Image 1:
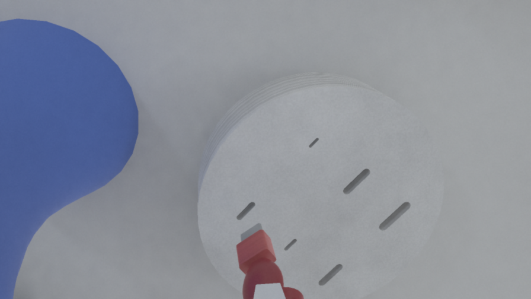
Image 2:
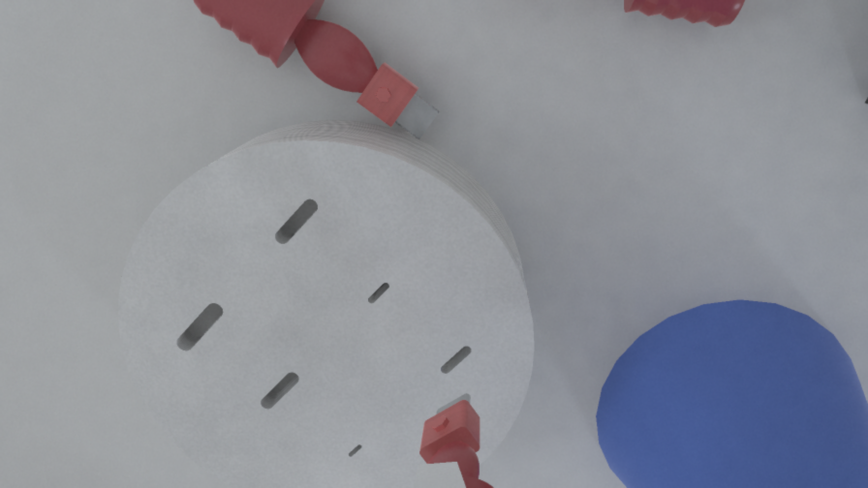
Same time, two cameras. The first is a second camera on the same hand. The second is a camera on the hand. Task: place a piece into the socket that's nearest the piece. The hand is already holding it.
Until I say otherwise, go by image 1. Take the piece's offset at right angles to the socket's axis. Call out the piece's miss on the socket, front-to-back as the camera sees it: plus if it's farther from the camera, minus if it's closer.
-1.7 mm
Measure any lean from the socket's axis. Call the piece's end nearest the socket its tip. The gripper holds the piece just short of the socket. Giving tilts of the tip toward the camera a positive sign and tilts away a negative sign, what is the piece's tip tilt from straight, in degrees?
+3°
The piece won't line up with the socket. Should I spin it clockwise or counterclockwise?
Spin it 12° counterclockwise.
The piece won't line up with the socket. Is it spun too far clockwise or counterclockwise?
It's spun 12° too far clockwise.
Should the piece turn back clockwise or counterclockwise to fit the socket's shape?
counterclockwise
